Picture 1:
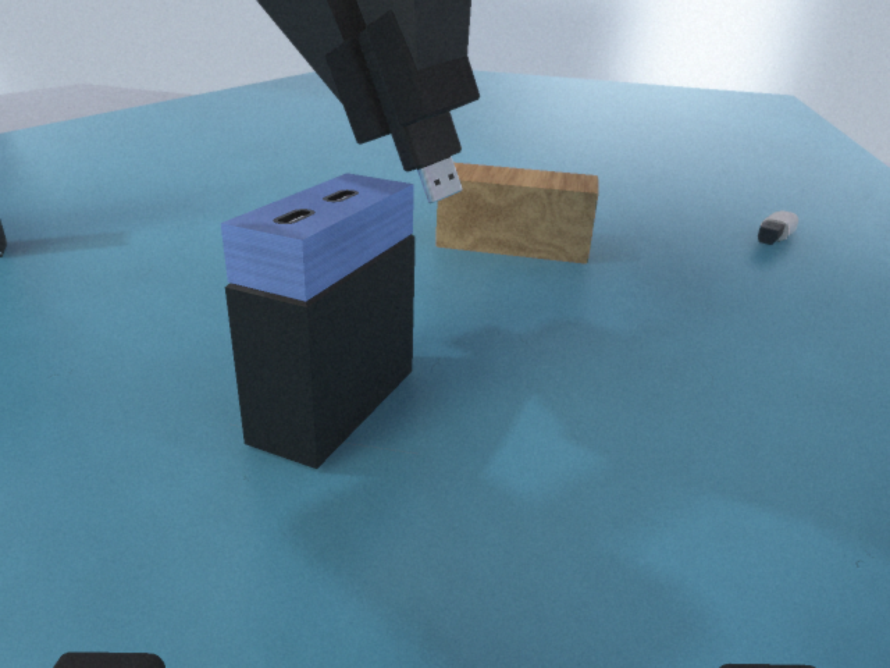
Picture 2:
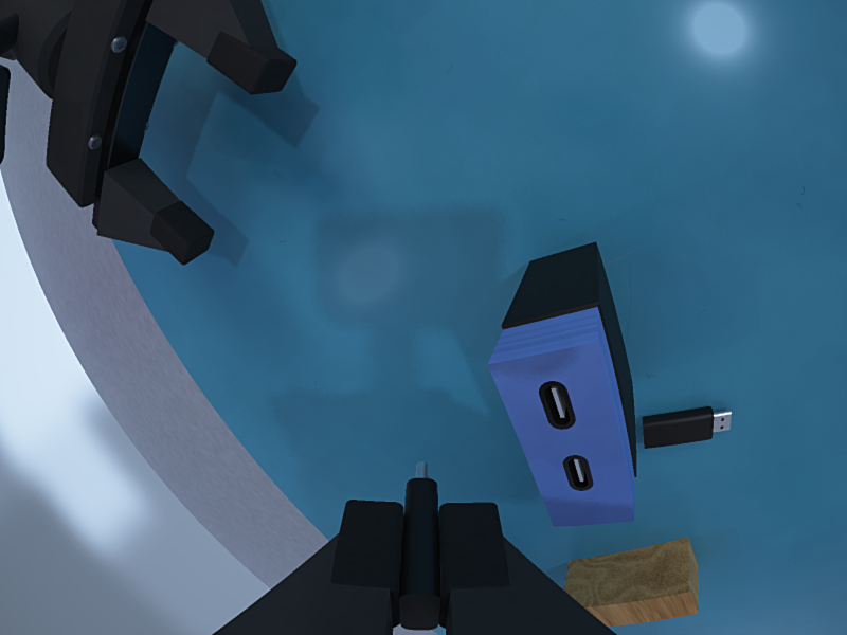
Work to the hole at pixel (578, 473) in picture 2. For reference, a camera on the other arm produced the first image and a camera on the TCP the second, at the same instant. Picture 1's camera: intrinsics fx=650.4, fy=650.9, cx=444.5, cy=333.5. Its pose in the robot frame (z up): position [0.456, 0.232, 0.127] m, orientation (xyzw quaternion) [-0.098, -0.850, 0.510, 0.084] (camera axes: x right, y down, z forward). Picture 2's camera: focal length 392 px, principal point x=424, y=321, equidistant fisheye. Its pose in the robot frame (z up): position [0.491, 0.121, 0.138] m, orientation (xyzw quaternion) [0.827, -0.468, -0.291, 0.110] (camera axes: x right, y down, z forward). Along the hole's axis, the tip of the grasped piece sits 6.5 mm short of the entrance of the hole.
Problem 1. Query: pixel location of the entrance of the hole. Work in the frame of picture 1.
x=341, y=195
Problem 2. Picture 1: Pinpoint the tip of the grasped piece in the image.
x=446, y=196
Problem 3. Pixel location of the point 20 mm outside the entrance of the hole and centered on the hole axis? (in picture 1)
x=338, y=103
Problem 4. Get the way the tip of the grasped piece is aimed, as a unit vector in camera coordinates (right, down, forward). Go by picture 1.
[0.33, 0.90, 0.28]
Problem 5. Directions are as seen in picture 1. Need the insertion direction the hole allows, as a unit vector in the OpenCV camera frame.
[-0.04, 0.88, 0.47]
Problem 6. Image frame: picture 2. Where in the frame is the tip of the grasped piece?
x=422, y=475
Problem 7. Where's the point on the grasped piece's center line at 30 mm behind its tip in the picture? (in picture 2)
x=419, y=601
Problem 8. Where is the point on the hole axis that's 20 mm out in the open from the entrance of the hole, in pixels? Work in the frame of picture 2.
x=563, y=560
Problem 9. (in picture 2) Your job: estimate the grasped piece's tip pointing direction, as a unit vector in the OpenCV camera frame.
[0.01, -0.33, 0.94]
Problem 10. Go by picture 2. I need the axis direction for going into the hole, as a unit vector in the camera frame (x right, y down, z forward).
[0.38, -0.45, 0.81]
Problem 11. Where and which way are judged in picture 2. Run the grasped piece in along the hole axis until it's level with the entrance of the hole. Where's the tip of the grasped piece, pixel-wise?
x=433, y=454
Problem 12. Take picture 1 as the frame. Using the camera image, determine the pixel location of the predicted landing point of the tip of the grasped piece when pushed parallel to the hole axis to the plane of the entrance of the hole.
x=444, y=228
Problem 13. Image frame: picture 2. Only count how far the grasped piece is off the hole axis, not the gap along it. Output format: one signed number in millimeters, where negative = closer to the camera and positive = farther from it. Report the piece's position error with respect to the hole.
7.4
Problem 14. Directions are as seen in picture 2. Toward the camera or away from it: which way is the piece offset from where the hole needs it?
Away
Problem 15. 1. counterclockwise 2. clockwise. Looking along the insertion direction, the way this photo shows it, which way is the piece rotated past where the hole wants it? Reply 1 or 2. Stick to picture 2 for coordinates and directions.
2
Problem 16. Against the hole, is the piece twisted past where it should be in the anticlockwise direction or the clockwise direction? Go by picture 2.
clockwise
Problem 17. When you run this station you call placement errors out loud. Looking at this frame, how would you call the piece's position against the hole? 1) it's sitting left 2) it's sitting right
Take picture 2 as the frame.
1
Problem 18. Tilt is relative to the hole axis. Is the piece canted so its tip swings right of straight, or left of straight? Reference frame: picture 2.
Left
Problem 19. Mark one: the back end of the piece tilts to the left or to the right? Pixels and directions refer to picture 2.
right
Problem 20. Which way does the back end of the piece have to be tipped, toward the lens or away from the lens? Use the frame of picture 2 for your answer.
Away from the lens
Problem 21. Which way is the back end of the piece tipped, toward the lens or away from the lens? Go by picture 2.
Toward the lens
